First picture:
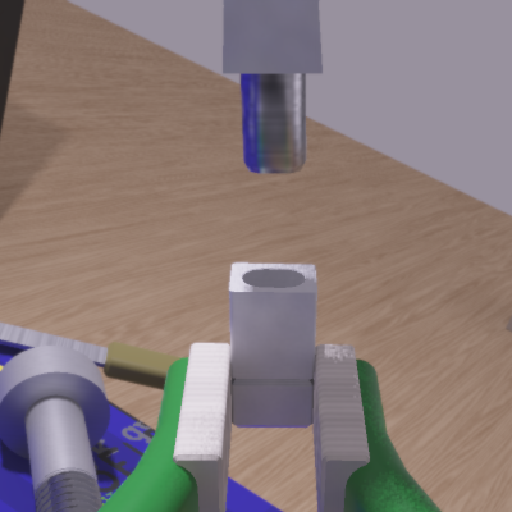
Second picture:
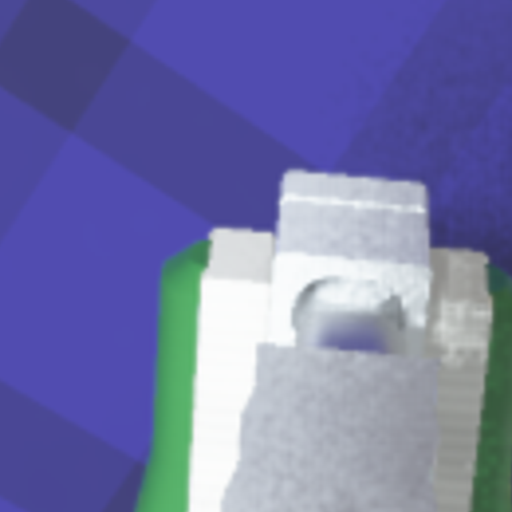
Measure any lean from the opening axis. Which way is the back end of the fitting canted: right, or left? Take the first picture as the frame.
It's canted left.
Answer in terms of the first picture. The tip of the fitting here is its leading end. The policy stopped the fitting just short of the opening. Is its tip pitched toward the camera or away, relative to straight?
Its tip is pitched toward the camera.
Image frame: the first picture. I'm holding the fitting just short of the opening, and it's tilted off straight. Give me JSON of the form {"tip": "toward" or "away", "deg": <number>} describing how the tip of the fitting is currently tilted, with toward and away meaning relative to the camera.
{"tip": "toward", "deg": 4}
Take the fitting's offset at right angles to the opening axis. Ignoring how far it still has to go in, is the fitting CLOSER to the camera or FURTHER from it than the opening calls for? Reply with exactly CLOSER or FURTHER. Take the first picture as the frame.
FURTHER
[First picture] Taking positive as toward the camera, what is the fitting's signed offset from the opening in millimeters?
-3.1 mm
